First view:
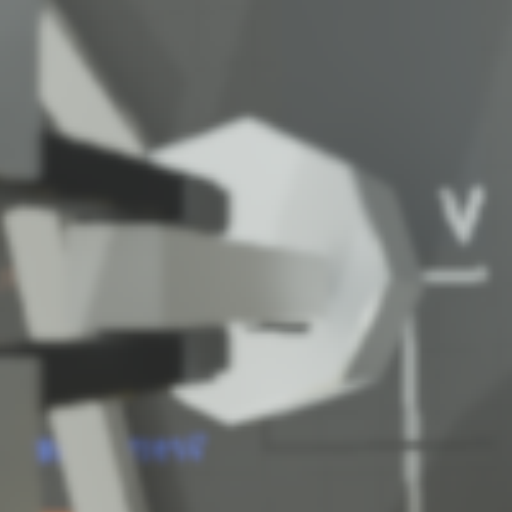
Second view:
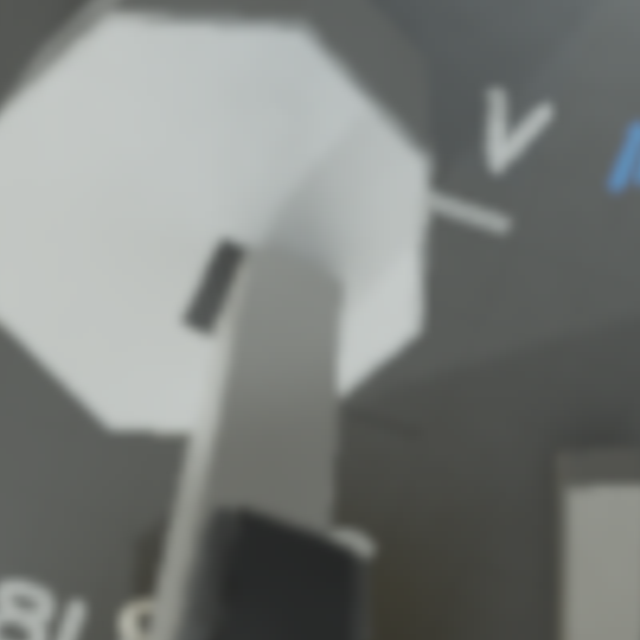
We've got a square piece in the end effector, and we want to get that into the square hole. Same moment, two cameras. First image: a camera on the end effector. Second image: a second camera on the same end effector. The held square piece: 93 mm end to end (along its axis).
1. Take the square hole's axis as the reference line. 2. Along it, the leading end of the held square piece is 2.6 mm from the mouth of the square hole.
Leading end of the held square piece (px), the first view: (294, 287)
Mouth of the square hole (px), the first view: (278, 299)
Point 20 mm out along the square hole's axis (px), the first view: (249, 296)
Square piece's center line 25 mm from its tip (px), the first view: (258, 285)
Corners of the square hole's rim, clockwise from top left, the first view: (247, 262), (314, 266), (310, 336), (243, 331)
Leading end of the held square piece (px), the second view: (280, 306)
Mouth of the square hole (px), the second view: (247, 301)
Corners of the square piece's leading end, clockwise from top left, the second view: (250, 244), (347, 280), (309, 367), (214, 331)
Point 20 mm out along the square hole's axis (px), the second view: (232, 374)
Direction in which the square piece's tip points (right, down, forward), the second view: [0.07, -0.35, 0.93]
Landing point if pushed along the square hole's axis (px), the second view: (281, 297)
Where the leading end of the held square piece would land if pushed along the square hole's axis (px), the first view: (297, 287)
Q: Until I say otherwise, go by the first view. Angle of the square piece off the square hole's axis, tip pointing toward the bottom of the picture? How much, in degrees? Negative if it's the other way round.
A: -1
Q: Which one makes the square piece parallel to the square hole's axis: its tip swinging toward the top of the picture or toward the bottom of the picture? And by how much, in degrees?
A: 1° down
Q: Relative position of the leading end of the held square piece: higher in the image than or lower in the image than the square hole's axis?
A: Higher
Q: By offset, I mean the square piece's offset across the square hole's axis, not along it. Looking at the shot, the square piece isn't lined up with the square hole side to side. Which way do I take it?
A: Left
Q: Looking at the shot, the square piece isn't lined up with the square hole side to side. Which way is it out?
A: Right
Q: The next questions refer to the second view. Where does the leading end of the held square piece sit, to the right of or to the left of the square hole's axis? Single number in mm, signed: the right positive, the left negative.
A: 3.8
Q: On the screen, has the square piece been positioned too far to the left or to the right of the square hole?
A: It has been positioned too far to the right.
